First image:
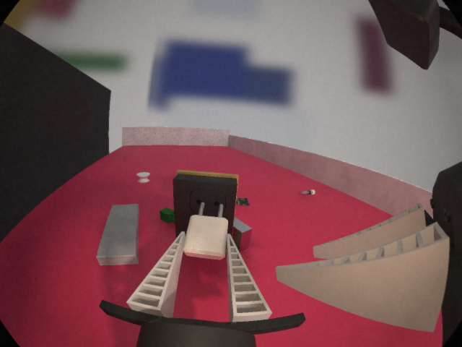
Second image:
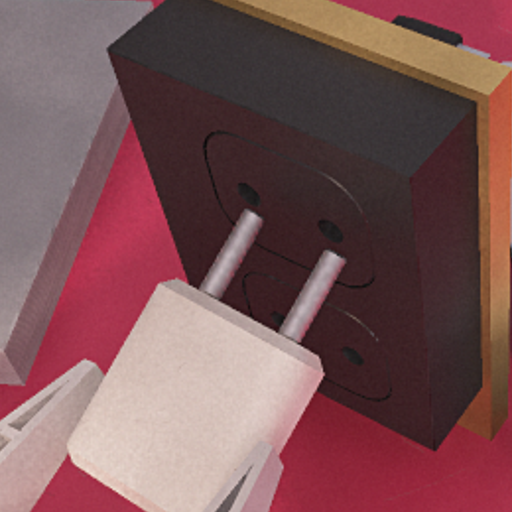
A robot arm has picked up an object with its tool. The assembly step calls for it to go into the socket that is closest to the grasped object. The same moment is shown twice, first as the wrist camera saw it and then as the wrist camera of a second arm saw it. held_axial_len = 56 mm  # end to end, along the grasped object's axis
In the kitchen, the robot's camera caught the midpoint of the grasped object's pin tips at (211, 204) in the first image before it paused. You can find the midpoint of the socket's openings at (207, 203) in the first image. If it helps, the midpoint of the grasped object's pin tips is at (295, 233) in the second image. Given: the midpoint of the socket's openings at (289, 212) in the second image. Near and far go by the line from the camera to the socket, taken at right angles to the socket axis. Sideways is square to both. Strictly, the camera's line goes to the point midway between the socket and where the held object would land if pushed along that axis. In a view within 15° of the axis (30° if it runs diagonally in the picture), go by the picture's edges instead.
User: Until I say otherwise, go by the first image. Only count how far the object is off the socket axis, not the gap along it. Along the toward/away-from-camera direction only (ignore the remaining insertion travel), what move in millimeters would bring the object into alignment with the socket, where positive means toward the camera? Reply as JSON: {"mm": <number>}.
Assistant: {"mm": -2}

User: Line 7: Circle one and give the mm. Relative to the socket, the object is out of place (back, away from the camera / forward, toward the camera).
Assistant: Forward, toward the camera, 2 mm
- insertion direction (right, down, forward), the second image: [0.52, -0.70, 0.49]

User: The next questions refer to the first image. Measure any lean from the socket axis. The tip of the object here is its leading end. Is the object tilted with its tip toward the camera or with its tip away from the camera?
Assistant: It's tilted 26° with its tip toward the camera.

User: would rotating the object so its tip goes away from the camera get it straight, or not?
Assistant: yes
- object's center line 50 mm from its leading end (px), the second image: (158, 473)
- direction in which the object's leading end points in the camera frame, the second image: [0.48, -0.87, 0.06]

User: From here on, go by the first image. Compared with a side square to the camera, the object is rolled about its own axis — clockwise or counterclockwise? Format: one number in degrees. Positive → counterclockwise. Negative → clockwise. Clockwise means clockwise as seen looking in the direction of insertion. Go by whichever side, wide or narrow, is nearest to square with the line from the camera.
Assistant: 8
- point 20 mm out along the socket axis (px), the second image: (222, 283)
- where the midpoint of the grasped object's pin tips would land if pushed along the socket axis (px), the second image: (310, 217)

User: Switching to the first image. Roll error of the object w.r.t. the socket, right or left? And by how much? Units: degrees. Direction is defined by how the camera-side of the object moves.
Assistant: left, 1°
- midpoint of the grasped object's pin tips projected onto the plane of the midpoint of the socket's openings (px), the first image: (212, 202)
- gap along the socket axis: 4 mm

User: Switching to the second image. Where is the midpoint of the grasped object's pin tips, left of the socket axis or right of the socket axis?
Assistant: right

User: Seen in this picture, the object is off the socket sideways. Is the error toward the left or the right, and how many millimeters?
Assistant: Toward the right, 3 mm

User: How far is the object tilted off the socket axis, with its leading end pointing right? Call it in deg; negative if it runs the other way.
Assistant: -13
